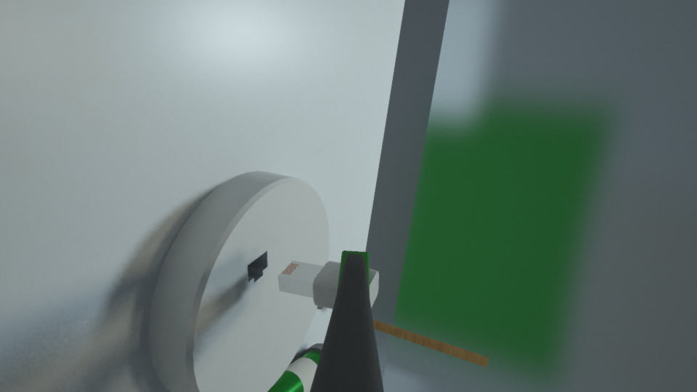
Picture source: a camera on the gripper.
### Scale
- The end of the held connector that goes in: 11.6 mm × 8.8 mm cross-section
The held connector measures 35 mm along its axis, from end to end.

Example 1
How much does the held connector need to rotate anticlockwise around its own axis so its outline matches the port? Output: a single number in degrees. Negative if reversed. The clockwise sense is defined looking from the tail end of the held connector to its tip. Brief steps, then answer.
Across its tip, its midline runs from (284, 265) to (286, 285)
Matched to the port, that would run from (284, 265) to (286, 285)
So it's rolled about 0°
Answer: 0

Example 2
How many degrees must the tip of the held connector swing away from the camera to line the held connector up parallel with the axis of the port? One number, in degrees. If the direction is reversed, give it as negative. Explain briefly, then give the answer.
If it were straight, the held connector would be seen about 63° from end-on
It's seen about 64° from end-on
Its tail end leans 64 - 63 = 1° further from the camera, so its tip points nearer to the camera
Answer: +1

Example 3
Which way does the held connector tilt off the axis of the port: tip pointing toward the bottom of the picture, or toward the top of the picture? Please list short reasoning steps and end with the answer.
Tip at (285, 275)
30 mm back along its center line: (360, 289)
If it were straight, that would be at (357, 297)
The difference has a component of 8.7 px toward the top of the picture
At about 2.88 px/mm, that's 8.7 / 2.88 = 3.0 mm
Its tail end leans asin(3.0 / 30) = 6° that way, so its tip points toward the bottom of the picture
Answer: Down

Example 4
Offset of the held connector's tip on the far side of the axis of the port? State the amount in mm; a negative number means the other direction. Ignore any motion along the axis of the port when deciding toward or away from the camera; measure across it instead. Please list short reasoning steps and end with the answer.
Tip at (285, 275), port at (257, 266)
Gap along the axis ≈ 11.3 mm
Pushed straight in, it lands at (261, 267)
Its miss has a component of 3.6 px further from the camera
Scale that way ≈ 1.35 px/mm
Offset = 3.6 / 1.35 = 2.7 mm
Answer: +2.7

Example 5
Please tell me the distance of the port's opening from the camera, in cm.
15.8 cm

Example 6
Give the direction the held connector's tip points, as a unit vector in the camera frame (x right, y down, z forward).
[-0.94, -0.11, 0.32]

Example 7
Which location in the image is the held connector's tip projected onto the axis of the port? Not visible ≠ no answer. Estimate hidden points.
(282, 273)
